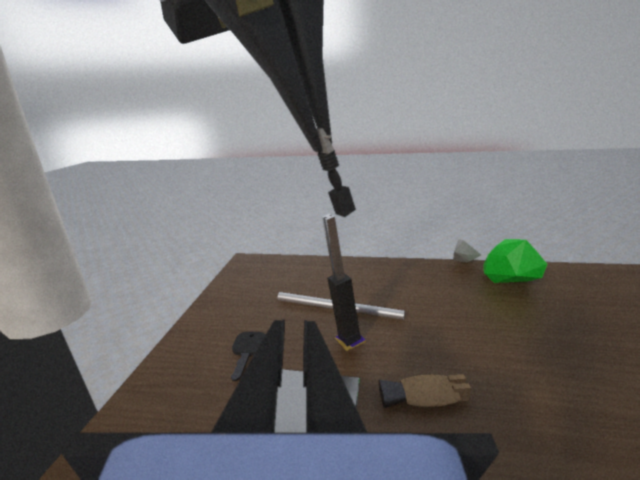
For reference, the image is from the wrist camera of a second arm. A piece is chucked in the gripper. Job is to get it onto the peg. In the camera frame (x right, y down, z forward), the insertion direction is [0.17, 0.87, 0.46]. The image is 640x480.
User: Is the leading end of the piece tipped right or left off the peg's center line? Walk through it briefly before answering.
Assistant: Leading end at [345, 212]
50 mm back along its center line: [322, 143]
If it were straight, that would be at [334, 139]
The difference has a component of 12.5 px left
At about 1.62 px/mm, that's 12.5 / 1.62 = 7.7 mm
Its rear end leans asin(7.7 / 50) = 9° that way, so its leading end points right
=> right

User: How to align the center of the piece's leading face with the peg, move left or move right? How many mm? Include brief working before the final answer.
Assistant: Leading end at [345, 212], peg at [328, 216]
Gap along the axis ≈ 1.2 mm
Pushed straight on, it lands at [346, 213]
Its miss has a component of 17.9 px right
Scale that way ≈ 1.45 px/mm
Offset = 17.9 / 1.45 = 12.3 mm
=> left, 12.3 mm

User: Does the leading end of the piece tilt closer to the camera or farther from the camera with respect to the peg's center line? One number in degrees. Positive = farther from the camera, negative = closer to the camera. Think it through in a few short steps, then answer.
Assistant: If it were straight, the piece would be seen about 66° from end-on
It's seen about 63° from end-on
Its rear end leans 66 - 63 = 3° closer to the camera, so its leading end points farther from the camera
=> 3
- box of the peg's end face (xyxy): [322, 213, 334, 219]
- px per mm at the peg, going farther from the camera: 0.6
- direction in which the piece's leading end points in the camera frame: [0.32, 0.81, 0.50]
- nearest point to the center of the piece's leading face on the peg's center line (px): [328, 215]
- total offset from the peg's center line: 12.4 mm
